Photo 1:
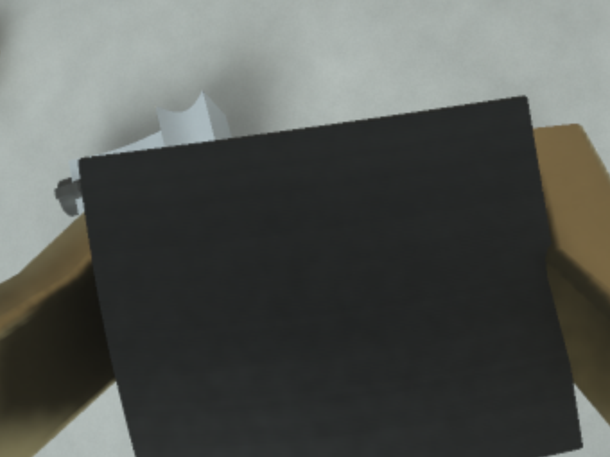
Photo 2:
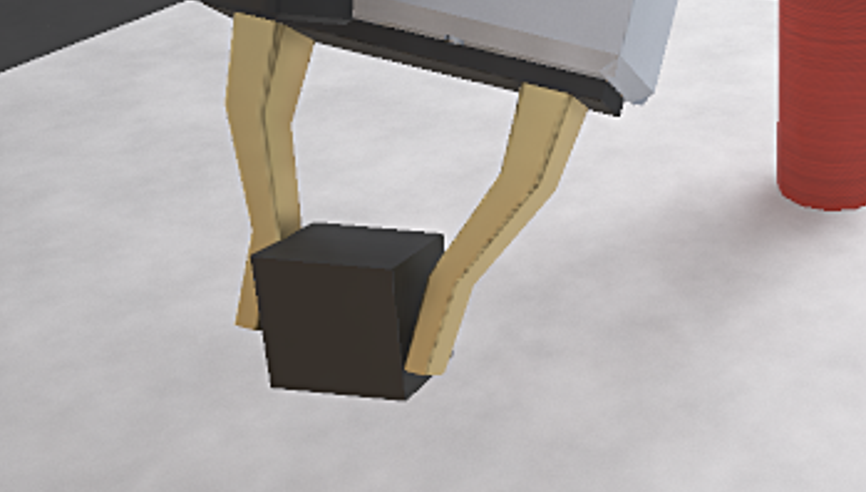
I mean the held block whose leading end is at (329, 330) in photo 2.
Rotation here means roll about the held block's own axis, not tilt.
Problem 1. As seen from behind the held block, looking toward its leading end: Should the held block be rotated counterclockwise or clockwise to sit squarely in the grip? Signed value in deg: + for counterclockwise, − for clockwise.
8

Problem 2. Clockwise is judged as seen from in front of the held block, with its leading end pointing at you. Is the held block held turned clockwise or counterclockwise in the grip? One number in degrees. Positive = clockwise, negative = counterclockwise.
-8
